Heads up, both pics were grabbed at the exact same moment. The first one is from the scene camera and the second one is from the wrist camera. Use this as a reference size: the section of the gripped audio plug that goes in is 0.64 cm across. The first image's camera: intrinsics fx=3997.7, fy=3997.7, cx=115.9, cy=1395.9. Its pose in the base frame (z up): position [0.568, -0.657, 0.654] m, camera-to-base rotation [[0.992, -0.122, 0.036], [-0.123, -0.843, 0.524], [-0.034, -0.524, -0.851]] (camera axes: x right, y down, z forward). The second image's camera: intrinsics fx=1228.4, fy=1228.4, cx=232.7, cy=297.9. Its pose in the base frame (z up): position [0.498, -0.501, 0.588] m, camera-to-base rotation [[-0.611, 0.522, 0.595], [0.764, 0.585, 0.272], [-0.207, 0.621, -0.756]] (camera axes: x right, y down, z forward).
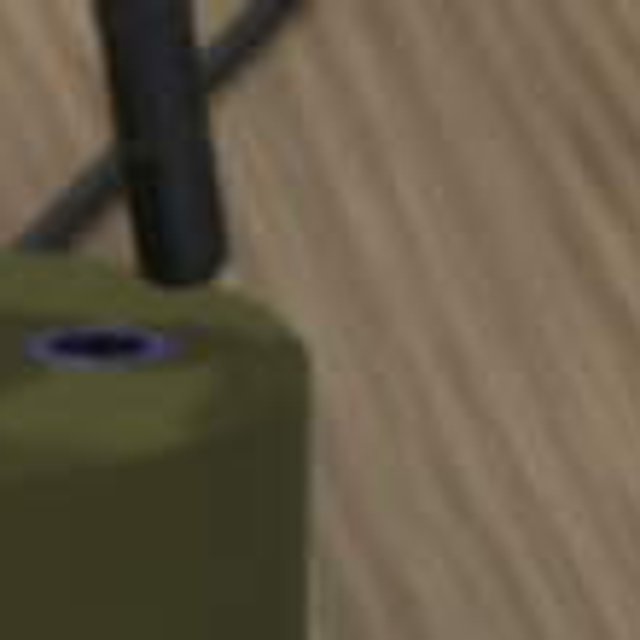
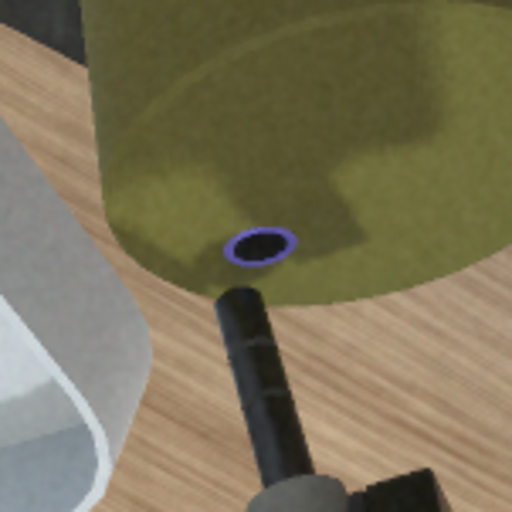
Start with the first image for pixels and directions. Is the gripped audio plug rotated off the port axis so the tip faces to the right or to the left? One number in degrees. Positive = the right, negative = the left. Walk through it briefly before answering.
Tip at (186, 278)
10 mm back along its center line: (161, 126)
If it were straight, that would be at (186, 122)
The difference has a component of 24.7 px to the left
At about 15.5 px/mm, that's 24.7 / 15.5 = 1.6 mm
Its back end leans asin(1.6 / 10) = 9° that way, so its tip points to the right
=> +9

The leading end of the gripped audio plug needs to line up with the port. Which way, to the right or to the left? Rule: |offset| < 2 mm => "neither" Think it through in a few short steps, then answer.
Tip at (186, 278), port at (99, 346)
Gap along the axis ≈ 4.3 mm
Pushed straight in, it lands at (187, 343)
Its miss has a component of 87.3 px to the right
Scale that way ≈ 15.11 px/mm
Offset = 87.3 / 15.11 = 5.8 mm
=> Left

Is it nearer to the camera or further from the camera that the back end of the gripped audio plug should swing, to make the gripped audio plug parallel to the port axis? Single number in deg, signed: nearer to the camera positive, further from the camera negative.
-3

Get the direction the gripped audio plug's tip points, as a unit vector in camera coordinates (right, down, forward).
[0.17, 0.84, 0.51]

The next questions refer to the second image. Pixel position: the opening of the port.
(260, 246)

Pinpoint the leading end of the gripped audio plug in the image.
(236, 296)

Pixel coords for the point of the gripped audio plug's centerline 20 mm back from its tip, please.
(274, 427)

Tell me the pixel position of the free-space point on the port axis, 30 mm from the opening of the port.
(301, 468)

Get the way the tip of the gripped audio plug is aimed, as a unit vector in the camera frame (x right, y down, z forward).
[-0.22, -0.77, 0.59]

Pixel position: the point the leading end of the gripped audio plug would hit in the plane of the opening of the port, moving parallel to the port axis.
(231, 268)

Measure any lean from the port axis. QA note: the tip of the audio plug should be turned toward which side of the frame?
Right

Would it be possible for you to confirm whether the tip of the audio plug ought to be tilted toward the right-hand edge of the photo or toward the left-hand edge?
It ought to be tilted toward the right-hand edge.
